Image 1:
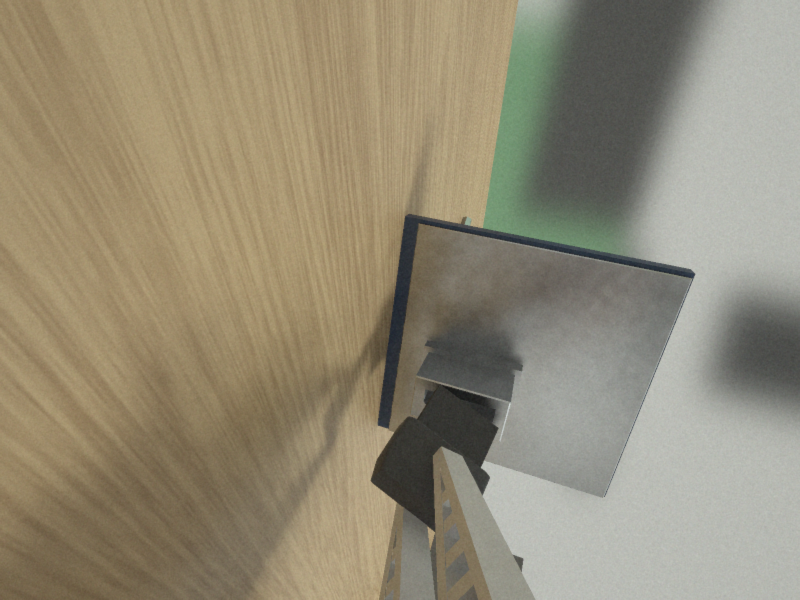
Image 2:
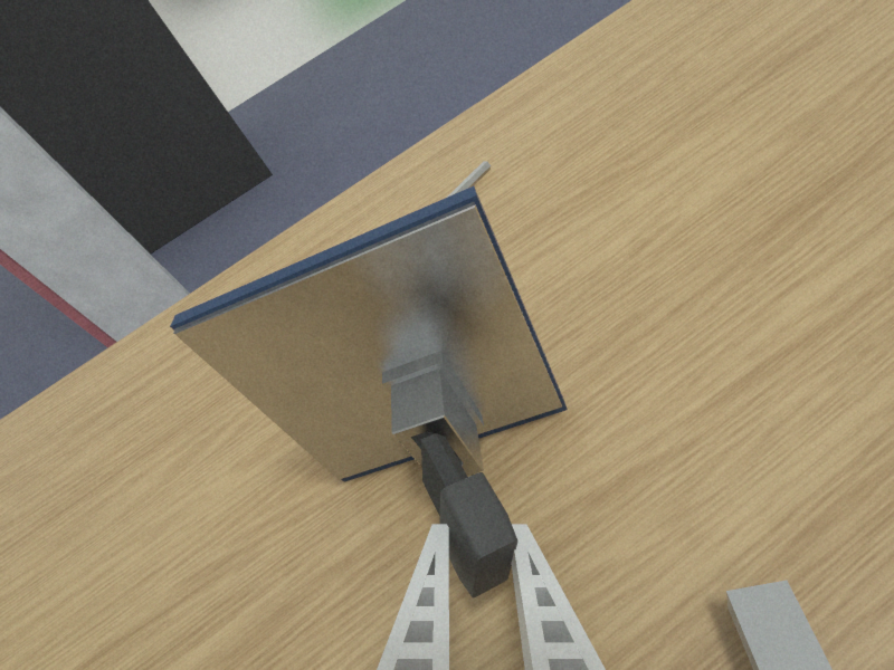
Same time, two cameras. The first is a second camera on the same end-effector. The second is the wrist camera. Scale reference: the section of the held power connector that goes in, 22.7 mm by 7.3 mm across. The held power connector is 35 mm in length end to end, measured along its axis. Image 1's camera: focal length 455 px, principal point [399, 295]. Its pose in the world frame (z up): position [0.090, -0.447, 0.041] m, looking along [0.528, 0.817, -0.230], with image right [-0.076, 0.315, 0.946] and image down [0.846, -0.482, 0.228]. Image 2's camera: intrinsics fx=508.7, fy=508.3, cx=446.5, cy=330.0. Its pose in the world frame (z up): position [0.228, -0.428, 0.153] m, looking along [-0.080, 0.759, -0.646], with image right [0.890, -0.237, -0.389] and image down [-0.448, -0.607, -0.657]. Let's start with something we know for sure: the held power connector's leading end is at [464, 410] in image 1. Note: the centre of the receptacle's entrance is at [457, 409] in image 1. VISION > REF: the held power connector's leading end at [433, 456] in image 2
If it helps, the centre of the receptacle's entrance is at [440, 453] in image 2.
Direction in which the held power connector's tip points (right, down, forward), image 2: [-0.44, -0.64, 0.64]

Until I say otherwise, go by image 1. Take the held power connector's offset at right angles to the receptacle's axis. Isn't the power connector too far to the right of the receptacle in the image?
Yes

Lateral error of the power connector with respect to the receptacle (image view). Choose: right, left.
Right
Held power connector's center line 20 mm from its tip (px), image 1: [437, 459]
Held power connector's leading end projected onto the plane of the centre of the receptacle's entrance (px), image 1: [465, 407]

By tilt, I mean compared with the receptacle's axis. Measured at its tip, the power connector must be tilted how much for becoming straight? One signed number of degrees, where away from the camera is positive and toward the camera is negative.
+19.2°

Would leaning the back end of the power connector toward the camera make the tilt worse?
No

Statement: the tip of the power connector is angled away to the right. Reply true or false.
true

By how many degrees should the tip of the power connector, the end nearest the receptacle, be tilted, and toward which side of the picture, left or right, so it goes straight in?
8.8° to the left
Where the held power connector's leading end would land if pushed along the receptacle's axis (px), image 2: [432, 451]

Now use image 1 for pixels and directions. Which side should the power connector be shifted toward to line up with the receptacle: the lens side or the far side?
the far side

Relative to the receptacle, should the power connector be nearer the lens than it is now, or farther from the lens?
Farther
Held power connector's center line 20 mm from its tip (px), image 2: [465, 516]

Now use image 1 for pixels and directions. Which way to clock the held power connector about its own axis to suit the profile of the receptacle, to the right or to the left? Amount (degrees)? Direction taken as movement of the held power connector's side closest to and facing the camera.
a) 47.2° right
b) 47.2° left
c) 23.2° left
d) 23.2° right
c

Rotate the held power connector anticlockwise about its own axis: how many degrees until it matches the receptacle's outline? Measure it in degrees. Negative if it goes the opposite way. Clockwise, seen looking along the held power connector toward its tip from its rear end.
23.2
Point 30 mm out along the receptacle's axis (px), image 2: [450, 555]
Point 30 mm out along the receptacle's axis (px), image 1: [437, 471]
